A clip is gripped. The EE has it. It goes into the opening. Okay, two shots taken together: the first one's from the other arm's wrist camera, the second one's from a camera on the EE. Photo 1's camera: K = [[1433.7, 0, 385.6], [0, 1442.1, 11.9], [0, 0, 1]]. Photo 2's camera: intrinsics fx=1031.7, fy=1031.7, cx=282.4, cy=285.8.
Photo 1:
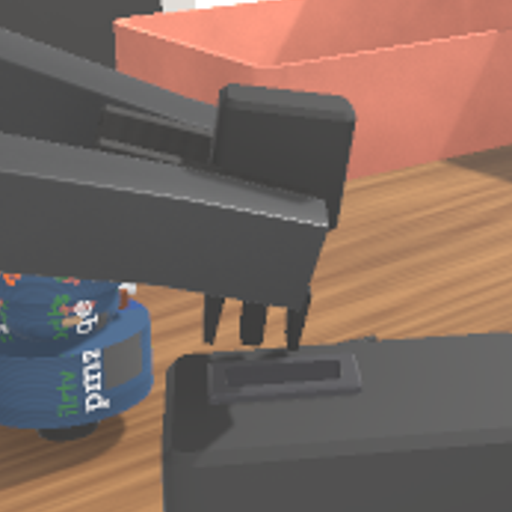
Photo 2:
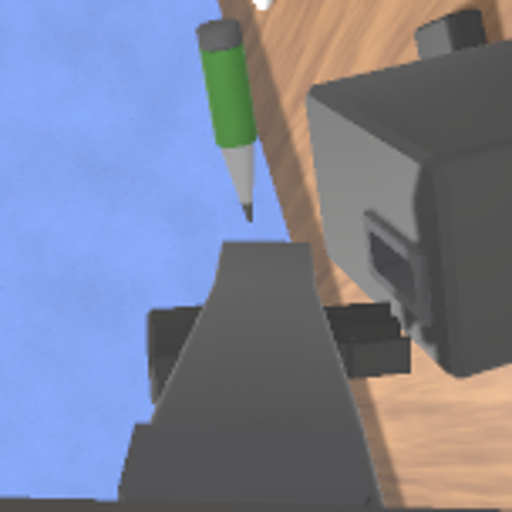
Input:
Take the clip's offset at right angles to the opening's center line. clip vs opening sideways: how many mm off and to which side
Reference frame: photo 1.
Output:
5.0 mm, left
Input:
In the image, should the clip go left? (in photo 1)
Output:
No
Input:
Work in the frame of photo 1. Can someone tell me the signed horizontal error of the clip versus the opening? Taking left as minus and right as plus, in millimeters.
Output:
-5.0 mm
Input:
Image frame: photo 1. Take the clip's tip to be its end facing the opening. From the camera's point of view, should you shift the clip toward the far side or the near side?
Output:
The near side
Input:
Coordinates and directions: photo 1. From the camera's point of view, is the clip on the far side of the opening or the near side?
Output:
The far side
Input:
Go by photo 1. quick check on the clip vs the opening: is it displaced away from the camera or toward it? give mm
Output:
away from the camera, 9.9 mm
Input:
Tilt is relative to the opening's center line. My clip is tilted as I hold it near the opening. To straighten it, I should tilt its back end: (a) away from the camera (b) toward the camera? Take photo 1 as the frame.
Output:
a
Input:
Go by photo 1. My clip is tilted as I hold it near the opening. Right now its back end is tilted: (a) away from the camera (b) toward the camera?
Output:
b
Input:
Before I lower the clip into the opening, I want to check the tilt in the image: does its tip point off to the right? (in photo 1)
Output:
No
